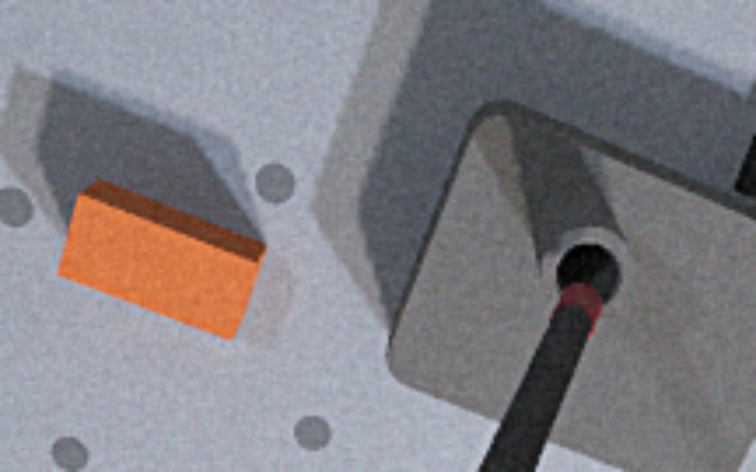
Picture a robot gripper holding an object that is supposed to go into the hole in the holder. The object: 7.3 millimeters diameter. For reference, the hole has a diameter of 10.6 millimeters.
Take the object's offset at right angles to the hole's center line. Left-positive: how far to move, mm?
-1.5 mm
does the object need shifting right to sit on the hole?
yes
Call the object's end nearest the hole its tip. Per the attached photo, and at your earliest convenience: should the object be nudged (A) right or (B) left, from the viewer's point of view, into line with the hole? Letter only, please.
A
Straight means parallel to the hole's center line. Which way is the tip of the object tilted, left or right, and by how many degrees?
Right, 11 degrees
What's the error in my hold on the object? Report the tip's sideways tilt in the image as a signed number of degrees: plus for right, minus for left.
11°
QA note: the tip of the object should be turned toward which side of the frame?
Left
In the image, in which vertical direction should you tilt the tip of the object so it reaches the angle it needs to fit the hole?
Down
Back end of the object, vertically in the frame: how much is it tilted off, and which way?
2°, down
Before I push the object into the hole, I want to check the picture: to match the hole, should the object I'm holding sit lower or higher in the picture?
higher
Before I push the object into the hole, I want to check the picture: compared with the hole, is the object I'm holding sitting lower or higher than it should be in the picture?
lower
